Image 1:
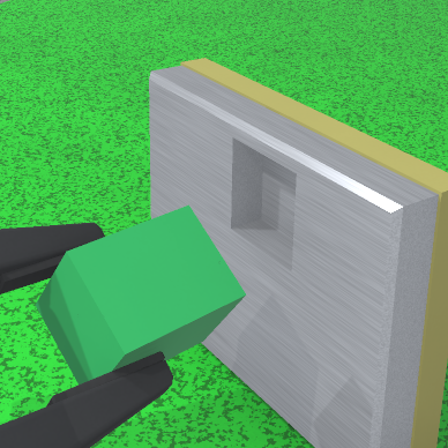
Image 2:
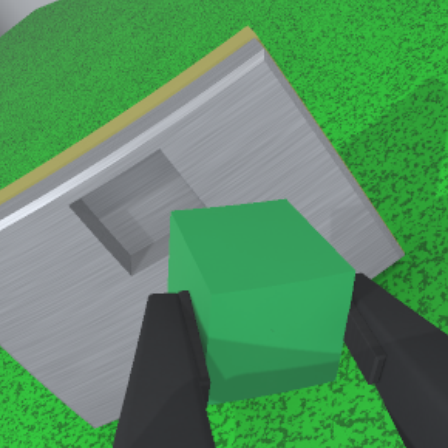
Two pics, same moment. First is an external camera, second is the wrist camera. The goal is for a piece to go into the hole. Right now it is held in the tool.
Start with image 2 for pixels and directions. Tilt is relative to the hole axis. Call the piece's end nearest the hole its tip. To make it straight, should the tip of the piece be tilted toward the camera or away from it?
The tip should be tilted 3° toward the camera.
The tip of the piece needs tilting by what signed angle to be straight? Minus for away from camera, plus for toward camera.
+3°
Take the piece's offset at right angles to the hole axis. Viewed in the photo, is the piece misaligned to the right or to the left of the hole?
Right
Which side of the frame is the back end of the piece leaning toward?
Right
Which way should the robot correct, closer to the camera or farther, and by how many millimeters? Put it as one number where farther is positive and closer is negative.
+4.1 mm
